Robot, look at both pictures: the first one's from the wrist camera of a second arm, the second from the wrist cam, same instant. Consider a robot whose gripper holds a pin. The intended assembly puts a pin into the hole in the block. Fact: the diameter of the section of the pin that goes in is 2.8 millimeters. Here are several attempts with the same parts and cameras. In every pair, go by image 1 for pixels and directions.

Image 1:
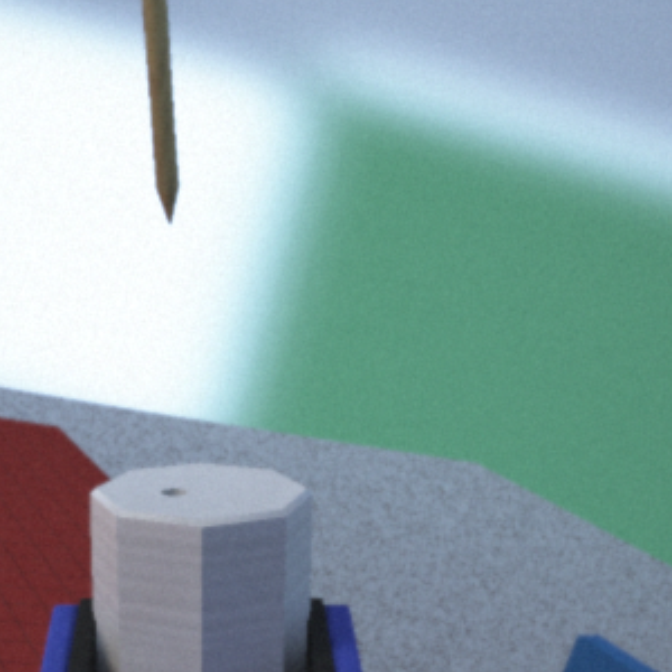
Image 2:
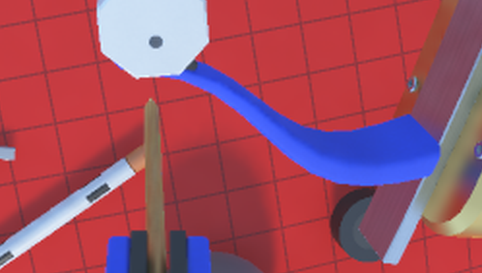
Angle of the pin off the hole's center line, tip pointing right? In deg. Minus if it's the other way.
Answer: 4
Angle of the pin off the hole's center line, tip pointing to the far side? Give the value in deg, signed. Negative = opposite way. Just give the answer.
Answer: 1
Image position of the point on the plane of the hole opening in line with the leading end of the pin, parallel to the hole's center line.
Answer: (171, 488)
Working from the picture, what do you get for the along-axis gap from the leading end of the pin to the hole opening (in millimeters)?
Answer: 30.0

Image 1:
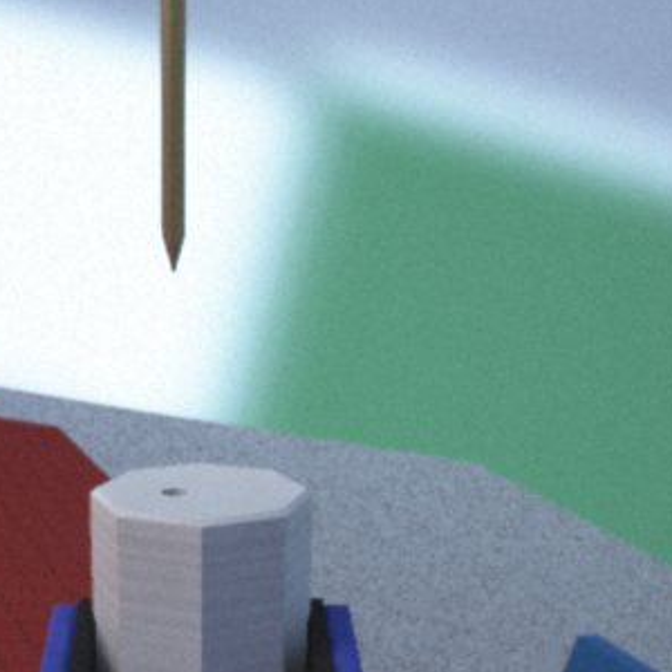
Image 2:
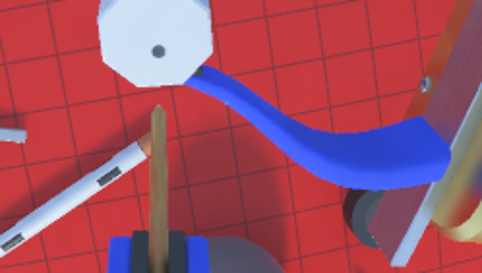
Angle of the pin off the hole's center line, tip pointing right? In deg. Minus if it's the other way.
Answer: 0
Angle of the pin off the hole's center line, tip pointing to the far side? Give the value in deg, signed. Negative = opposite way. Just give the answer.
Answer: 0
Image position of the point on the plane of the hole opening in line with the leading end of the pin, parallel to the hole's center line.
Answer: (174, 492)
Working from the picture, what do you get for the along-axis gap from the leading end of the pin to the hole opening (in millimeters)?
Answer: 24.7

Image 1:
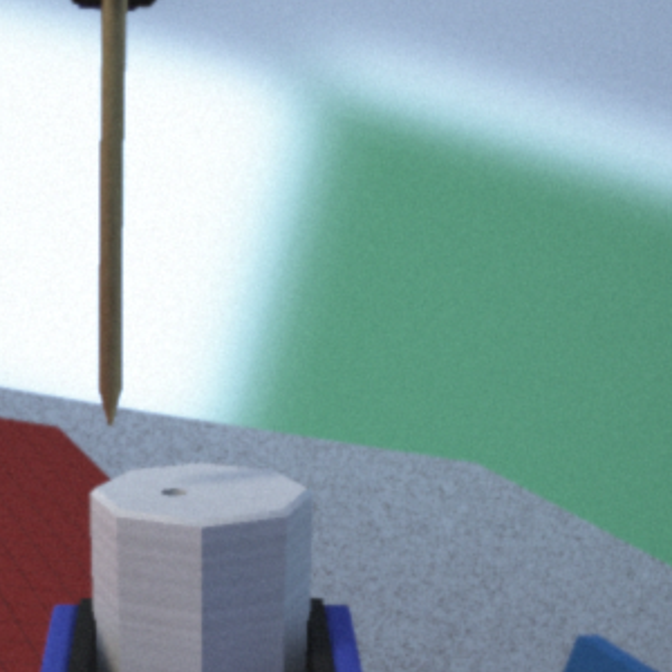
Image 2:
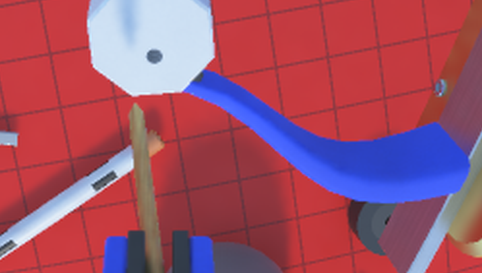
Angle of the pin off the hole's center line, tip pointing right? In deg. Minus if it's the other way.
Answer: -1
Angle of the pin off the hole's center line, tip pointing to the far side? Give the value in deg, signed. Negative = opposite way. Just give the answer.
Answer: 4
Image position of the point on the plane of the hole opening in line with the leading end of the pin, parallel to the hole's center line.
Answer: (111, 488)
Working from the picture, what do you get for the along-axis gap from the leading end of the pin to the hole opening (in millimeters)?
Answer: 7.4

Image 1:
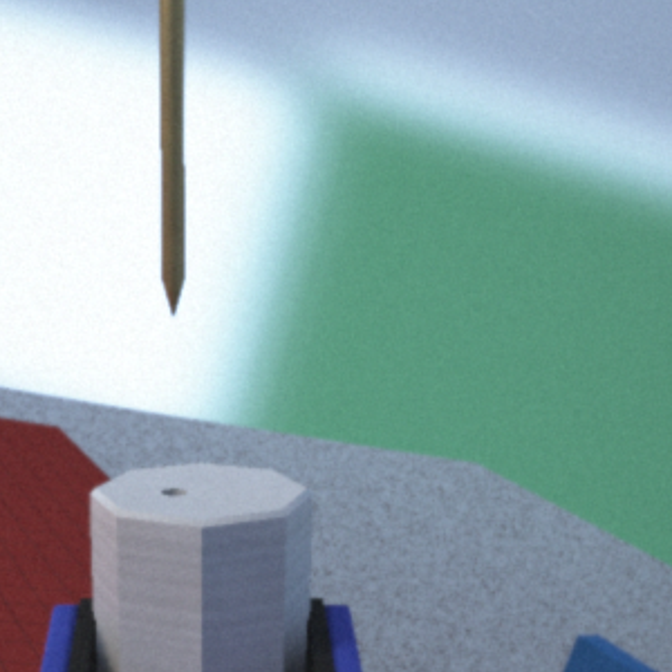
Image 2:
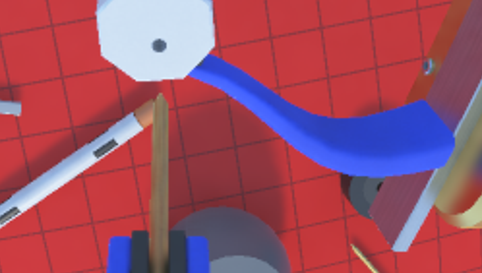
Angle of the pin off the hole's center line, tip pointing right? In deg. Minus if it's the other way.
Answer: 0
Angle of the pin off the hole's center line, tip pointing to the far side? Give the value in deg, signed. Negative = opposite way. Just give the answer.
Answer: -1
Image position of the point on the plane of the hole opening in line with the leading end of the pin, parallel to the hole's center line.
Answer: (174, 492)
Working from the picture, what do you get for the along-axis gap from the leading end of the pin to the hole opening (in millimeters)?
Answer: 20.0

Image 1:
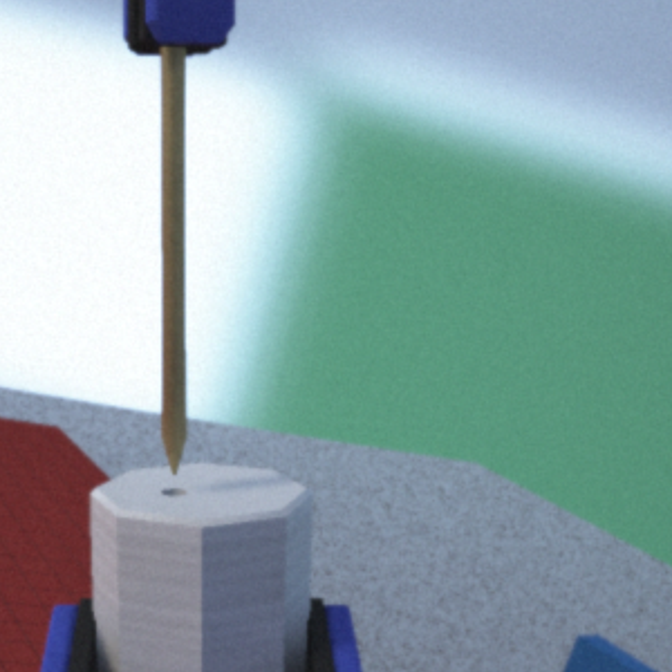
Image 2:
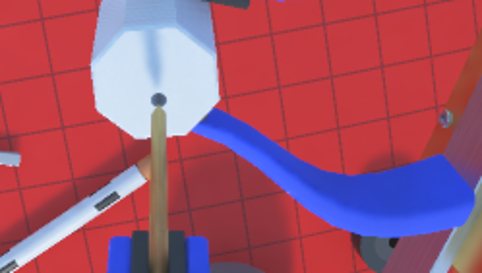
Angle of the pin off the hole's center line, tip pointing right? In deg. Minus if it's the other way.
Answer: 0
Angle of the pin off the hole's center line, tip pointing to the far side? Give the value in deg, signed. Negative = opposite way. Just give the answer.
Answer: 0
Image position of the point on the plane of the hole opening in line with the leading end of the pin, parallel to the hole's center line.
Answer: (174, 492)
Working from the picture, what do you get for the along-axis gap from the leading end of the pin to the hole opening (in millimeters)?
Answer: 2.0
